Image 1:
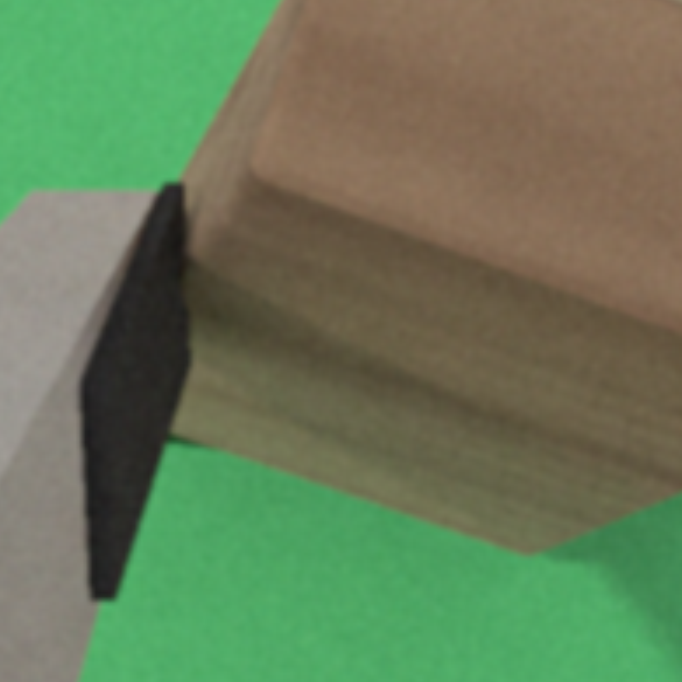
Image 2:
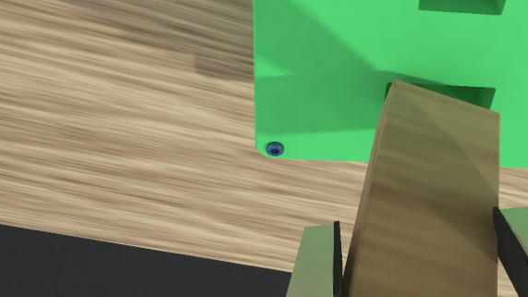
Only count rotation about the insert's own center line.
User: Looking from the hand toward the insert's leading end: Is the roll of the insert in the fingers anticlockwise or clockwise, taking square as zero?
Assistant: clockwise

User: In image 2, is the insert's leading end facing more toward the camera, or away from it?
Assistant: away

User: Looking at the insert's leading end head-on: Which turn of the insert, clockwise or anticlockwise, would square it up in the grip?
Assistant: clockwise

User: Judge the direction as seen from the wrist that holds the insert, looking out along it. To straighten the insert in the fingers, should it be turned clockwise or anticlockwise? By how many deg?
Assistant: anticlockwise, 17.3 deg
